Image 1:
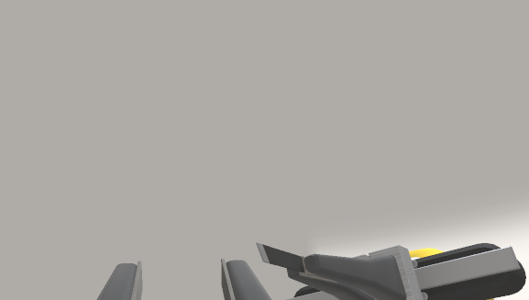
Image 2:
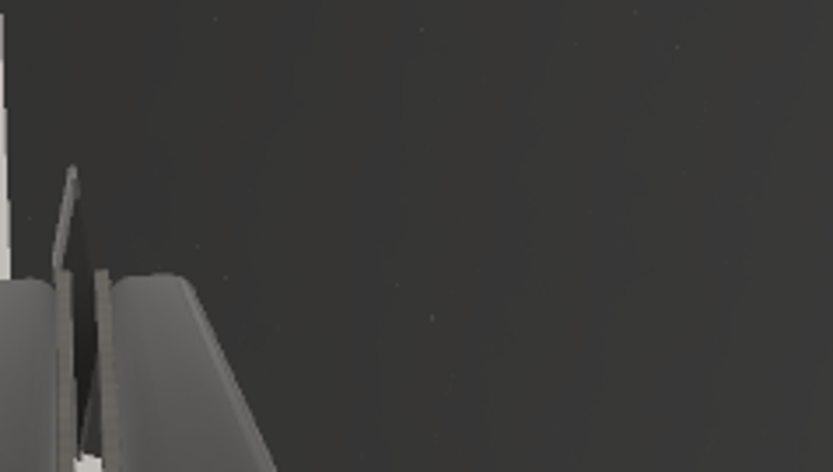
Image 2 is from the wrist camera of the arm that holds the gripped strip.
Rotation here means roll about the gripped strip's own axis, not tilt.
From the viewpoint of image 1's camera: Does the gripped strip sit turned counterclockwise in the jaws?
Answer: Yes

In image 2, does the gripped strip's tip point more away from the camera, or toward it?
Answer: Away
